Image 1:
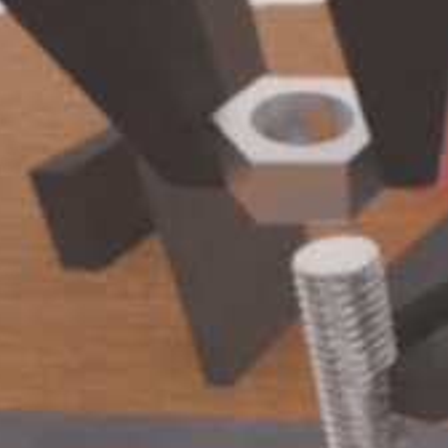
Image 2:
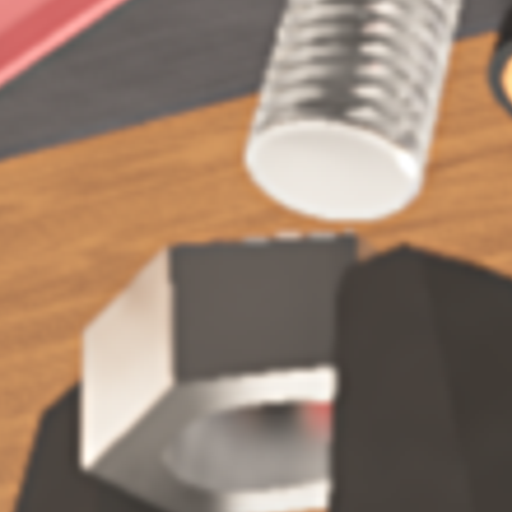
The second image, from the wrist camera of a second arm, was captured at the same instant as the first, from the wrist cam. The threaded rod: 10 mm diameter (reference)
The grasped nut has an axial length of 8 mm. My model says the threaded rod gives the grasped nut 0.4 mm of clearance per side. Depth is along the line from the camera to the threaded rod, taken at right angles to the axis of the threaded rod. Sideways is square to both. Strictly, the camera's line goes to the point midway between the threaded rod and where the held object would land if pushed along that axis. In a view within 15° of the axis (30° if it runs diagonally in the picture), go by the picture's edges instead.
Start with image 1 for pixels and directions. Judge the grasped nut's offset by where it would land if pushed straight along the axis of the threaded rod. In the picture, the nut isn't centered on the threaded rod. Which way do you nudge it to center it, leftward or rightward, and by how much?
Rightward, 2 mm
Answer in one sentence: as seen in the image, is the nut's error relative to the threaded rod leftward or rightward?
Its error is leftward.
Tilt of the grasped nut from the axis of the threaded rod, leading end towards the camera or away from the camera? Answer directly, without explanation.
Away
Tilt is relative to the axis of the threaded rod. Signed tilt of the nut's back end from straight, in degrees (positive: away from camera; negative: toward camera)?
-14°
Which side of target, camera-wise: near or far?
Far.
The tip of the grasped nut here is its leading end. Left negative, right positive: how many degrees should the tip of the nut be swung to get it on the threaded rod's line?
5°
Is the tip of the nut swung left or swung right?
It's swung left.
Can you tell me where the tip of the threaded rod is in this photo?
(336, 254)
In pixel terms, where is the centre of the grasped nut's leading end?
(308, 181)
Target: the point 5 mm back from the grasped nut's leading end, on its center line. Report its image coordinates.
(305, 144)
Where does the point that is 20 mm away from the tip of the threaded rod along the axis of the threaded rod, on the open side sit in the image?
(306, 90)
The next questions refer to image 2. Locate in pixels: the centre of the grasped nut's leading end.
(268, 311)
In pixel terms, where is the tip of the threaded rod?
(332, 175)
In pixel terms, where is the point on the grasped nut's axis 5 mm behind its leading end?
(272, 389)
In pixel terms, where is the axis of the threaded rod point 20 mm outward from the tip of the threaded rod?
(254, 482)
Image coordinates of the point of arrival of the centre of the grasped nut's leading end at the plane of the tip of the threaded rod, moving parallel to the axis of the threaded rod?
(302, 181)
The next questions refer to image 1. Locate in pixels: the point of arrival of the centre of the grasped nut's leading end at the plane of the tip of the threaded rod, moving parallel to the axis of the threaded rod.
(321, 252)
